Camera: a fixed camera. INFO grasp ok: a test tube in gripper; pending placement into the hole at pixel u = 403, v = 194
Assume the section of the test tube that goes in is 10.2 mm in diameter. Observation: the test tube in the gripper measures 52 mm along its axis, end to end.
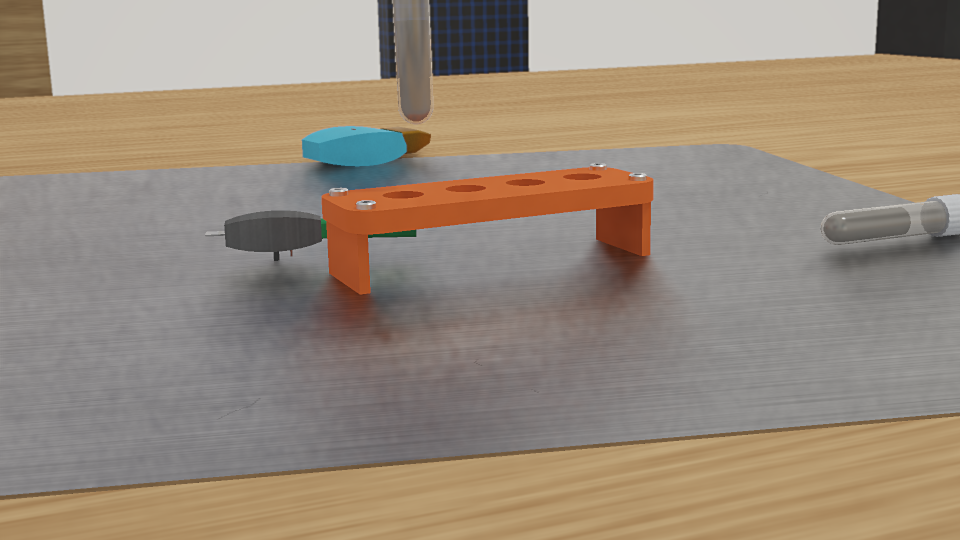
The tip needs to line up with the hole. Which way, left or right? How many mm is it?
left, 4.5 mm

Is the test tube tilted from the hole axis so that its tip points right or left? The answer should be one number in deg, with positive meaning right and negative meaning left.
1

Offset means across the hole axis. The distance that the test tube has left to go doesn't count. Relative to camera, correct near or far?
Near

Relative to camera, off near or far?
Far
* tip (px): (416, 123)
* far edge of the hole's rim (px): (403, 191)
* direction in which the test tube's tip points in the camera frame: [0.03, 0.97, 0.26]
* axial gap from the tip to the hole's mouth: 18.9 mm
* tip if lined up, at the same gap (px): (400, 128)
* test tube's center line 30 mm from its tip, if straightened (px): (413, 17)
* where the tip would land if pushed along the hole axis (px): (418, 188)
